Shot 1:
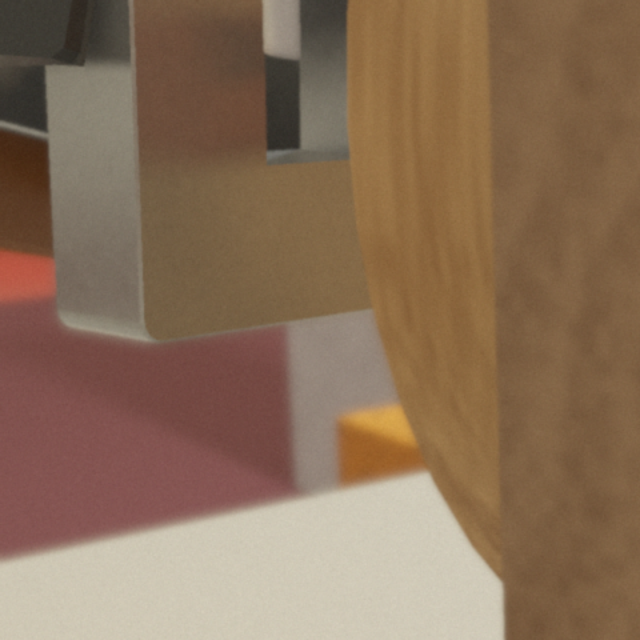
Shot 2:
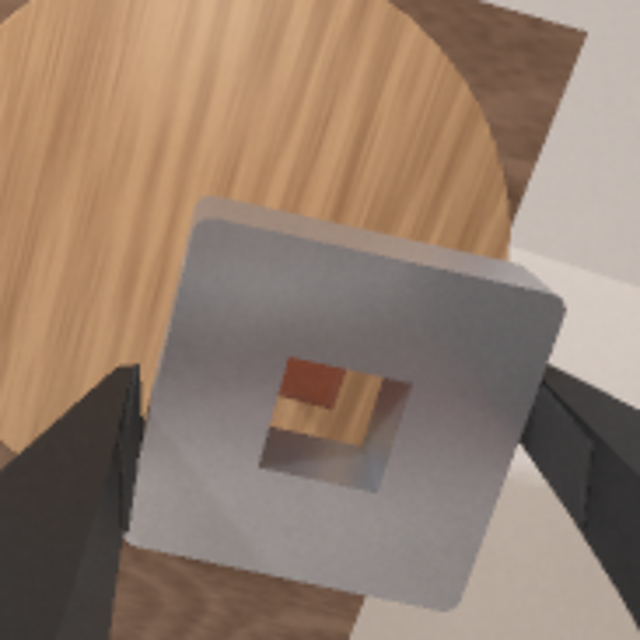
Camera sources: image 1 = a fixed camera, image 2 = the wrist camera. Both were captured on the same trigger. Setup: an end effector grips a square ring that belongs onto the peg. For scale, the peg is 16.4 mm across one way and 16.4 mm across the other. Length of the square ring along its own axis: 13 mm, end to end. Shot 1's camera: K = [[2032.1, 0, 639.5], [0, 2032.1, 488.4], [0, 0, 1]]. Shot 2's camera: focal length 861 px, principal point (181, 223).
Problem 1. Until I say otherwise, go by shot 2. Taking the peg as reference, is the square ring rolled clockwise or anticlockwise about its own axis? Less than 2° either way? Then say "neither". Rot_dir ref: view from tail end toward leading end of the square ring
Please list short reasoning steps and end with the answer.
Across its leading end, its midline runs from (160, 349) to (481, 419)
Matched to the peg, that would run from (162, 341) to (478, 427)
So it's rolled about 3° anticlockwise
Answer: Anticlockwise
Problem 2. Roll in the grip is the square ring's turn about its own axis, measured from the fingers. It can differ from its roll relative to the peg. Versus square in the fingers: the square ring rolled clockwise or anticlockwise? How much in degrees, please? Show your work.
Across its leading end, its midline runs from (160, 349) to (481, 419)
Square in the fingers, that would run from (157, 387) to (489, 381)
So it's rolled about 15° clockwise
Answer: Clockwise, 15°
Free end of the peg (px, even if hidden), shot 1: (414, 93)
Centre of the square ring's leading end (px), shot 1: (327, 76)
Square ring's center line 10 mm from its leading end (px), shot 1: (261, 72)
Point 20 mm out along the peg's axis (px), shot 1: (278, 84)
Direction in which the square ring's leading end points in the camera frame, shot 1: [0.80, 0.16, -0.58]
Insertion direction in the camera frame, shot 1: [0.80, 0.16, -0.58]
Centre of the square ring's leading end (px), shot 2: (322, 384)
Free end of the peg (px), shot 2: (302, 360)
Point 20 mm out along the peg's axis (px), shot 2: (316, 417)
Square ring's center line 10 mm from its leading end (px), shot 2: (330, 415)
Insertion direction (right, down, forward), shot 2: [0.03, -0.26, 0.97]
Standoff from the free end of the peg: 10.9 mm
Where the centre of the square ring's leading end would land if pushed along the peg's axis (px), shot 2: (313, 356)
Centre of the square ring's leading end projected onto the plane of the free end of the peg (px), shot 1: (403, 81)
